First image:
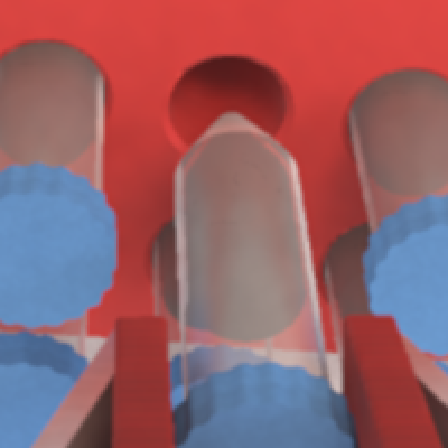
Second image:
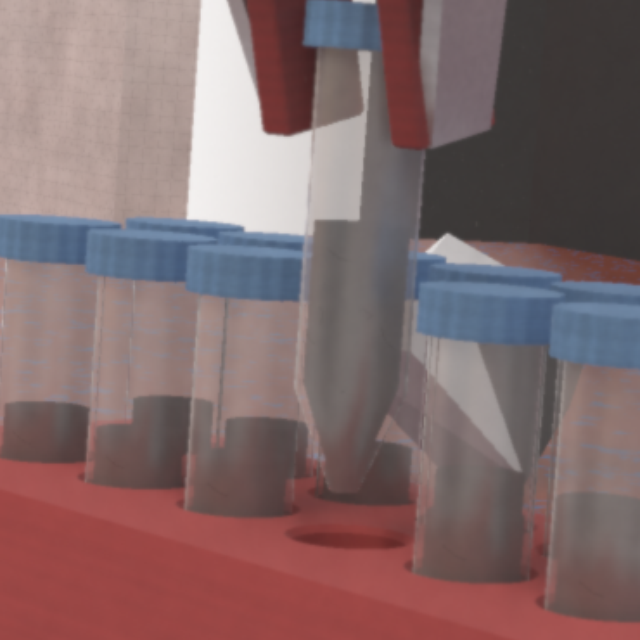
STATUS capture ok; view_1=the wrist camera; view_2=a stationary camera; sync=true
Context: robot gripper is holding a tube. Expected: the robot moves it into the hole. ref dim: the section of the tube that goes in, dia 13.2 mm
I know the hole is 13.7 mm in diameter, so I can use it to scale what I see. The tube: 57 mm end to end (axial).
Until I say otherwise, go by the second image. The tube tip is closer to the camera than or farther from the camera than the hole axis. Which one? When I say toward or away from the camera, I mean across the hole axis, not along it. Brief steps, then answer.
The second image: tip at [343, 490], hole at [349, 536]
The first image: tip at [230, 125], hole at [227, 111]
Let g be the gap along the axis, d the offset away from the second image's camera, and s the offset to the right in the second image
s ≈ -1.1 mm
In the second image it looks 5.4 mm out along the axis: 0.98 g + 0.19 d = 5.4
In the first image it looks 0.2 mm across the axis (right is positive): 0.6 d - 0.8 s = 0.2
Solving: g = 5.7 mm, d = -1.1 mm
Answer: Closer

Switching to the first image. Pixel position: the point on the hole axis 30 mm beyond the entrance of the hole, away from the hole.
[242, 264]

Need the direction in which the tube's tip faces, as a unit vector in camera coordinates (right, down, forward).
[-0.02, -0.48, 0.88]

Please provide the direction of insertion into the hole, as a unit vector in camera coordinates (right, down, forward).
[-0.02, -0.48, 0.88]

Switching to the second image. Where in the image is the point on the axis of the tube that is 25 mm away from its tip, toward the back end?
[358, 281]

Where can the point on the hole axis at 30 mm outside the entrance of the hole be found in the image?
[367, 286]

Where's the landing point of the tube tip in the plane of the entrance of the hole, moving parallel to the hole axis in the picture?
[339, 537]

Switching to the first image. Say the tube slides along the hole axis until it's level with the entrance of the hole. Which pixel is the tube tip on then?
[228, 99]
